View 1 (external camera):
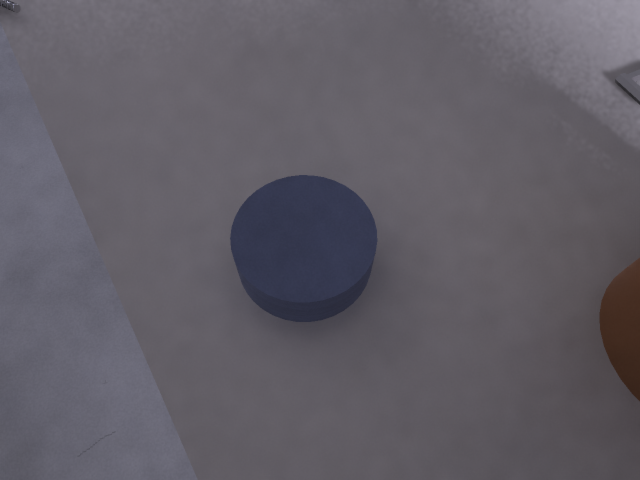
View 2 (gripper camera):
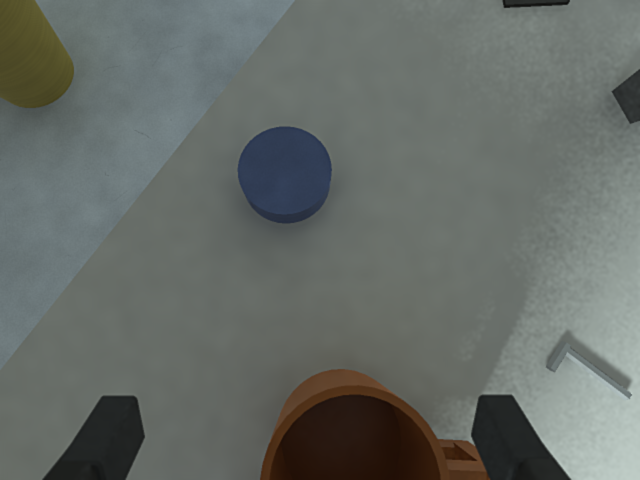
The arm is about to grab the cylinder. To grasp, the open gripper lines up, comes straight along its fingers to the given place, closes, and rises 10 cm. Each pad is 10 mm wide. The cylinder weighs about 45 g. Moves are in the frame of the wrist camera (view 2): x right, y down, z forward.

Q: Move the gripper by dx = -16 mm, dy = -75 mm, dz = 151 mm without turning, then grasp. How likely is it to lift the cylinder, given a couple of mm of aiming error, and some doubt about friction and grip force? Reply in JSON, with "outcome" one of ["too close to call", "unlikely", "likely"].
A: {"outcome": "too close to call"}

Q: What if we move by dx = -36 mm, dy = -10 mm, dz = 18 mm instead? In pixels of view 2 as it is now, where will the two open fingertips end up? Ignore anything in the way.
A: (34, 349) and (313, 349)
